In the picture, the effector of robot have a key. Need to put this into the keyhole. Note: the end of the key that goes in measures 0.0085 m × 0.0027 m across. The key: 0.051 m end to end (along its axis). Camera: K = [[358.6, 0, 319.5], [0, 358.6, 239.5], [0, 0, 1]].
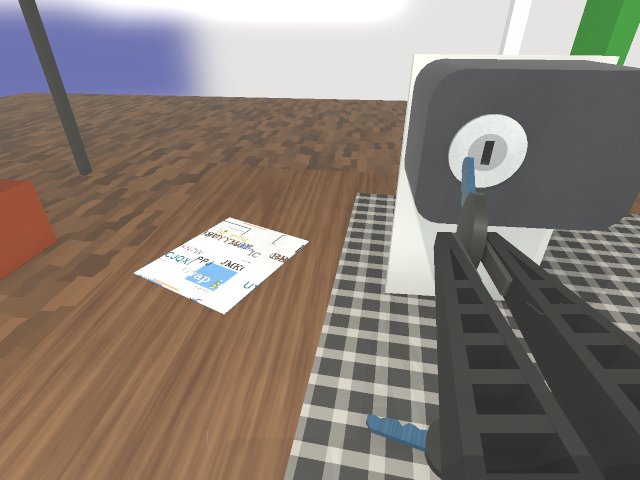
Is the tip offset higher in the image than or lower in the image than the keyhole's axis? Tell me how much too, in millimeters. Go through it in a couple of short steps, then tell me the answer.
Tip at (466, 161), keyhole at (487, 153)
Gap along the axis ≈ 3.7 mm
Pushed straight in, it lands at (464, 158)
Its miss has a component of 6.5 px down in the image
Scale that way ≈ 2.58 px/mm
Offset = 6.5 / 2.58 = 2.5 mm
Final answer: Lower, 2.5 mm
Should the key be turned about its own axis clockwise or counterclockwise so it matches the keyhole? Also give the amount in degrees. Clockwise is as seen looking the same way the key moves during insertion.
0 degrees
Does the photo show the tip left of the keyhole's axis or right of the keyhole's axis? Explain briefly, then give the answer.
Tip at (466, 161), keyhole at (487, 153)
Gap along the axis ≈ 3.7 mm
Pushed straight in, it lands at (464, 158)
Its miss has a component of 21.3 px left
Scale that way ≈ 2.66 px/mm
Offset = 21.3 / 2.66 = 8.0 mm
Final answer: Left
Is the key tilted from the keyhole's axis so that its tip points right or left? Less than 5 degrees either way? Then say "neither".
Right
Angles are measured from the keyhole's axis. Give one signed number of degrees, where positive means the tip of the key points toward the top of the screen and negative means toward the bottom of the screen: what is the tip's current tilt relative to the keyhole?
19
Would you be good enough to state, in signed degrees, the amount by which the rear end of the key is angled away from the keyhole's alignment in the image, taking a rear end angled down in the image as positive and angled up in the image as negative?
+19°
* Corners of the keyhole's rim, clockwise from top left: (485, 140), (494, 141), (488, 164), (479, 164)
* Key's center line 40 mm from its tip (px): (469, 239)
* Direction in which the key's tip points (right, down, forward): [0.23, -0.75, 0.62]
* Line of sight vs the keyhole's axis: 25 degrees
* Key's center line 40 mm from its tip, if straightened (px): (501, 206)
